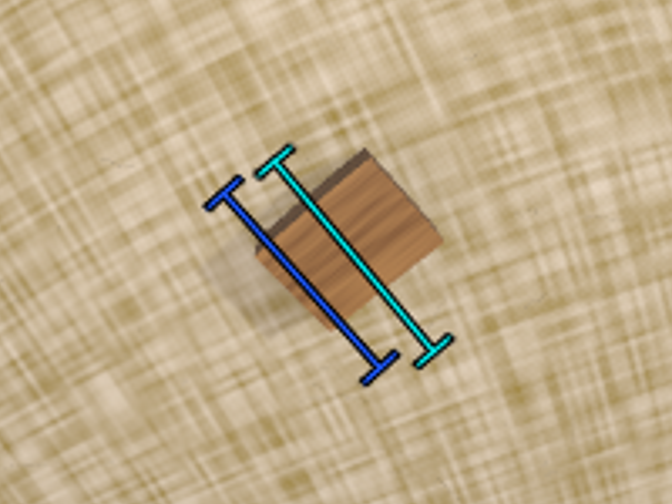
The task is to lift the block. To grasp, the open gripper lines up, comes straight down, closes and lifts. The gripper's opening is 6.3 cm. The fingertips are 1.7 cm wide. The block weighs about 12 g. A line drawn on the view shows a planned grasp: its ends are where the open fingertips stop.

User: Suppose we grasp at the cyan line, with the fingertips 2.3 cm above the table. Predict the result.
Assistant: The fingers miss it, and close on air.
